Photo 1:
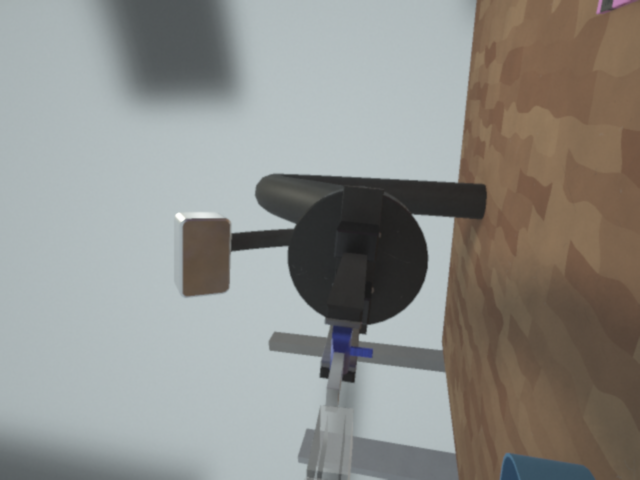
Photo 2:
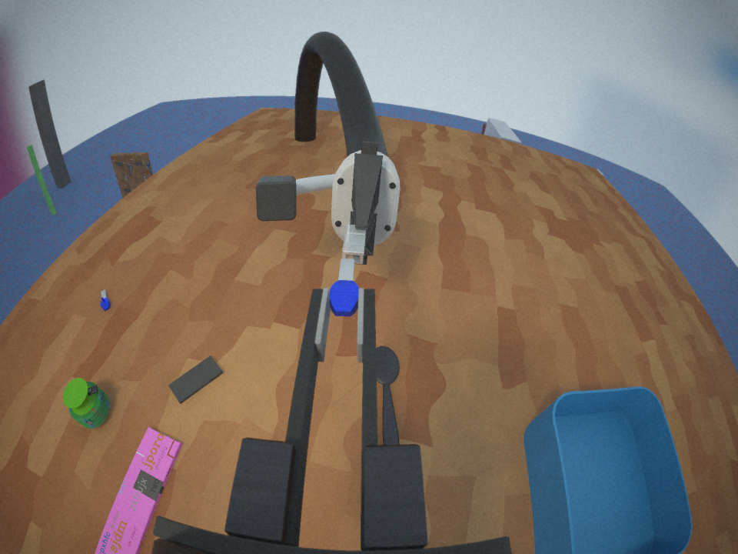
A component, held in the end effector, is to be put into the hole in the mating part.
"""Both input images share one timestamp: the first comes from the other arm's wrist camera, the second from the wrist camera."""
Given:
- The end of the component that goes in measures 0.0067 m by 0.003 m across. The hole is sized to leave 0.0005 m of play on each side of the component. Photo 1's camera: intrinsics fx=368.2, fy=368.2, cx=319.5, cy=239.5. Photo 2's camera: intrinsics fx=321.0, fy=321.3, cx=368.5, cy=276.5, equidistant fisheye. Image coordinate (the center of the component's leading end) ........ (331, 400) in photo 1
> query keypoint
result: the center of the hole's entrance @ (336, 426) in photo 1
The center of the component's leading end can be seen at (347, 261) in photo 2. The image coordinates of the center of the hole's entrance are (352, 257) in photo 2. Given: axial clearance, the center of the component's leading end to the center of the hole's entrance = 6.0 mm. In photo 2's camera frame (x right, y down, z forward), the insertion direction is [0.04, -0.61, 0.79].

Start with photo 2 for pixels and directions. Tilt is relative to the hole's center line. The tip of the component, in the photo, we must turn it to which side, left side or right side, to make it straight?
right

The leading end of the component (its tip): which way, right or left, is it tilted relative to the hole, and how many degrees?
Left, 2°

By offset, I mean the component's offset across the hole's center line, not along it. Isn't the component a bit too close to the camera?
Yes

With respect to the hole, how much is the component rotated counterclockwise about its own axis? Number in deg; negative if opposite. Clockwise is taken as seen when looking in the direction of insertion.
3
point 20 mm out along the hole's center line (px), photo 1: (343, 375)
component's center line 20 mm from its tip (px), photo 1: (339, 358)
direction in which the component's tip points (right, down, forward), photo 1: [-0.14, 0.20, -0.97]
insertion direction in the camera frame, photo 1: [-0.14, 0.24, -0.96]
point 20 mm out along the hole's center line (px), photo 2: (349, 282)
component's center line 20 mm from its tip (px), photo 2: (345, 286)
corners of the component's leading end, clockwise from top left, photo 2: (340, 258), (354, 259), (354, 263), (341, 263)
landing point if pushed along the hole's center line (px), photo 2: (348, 254)
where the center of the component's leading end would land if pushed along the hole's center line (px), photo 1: (328, 417)

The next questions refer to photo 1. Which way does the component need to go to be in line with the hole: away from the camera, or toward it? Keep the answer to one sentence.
It needs to go away from the camera.

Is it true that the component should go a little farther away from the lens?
Yes
